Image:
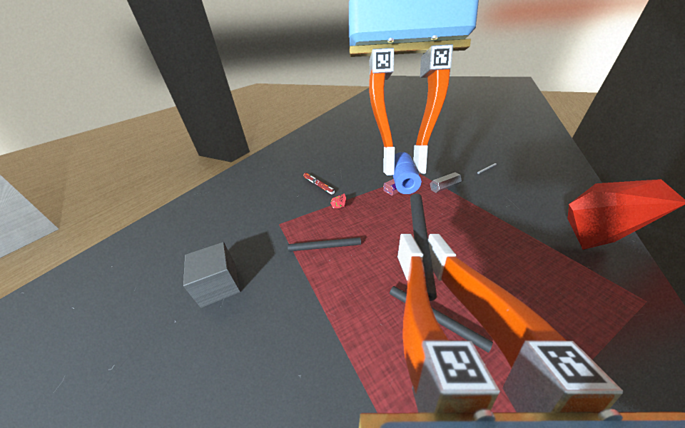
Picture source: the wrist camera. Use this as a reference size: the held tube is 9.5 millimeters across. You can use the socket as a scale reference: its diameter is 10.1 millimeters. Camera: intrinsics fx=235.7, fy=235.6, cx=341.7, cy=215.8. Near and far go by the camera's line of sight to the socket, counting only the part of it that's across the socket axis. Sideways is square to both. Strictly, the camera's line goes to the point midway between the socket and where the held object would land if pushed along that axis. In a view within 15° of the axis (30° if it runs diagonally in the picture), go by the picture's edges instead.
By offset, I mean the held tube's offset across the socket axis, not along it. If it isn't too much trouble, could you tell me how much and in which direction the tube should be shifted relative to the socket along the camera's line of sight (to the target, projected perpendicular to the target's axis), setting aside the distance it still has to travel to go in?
4.7 mm toward the camera

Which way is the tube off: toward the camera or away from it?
Away from the camera, 4.7 mm.

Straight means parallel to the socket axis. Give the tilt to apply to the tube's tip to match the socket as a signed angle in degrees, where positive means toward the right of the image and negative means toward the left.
-8.0°

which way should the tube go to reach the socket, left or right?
left

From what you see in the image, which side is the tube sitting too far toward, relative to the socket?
The right
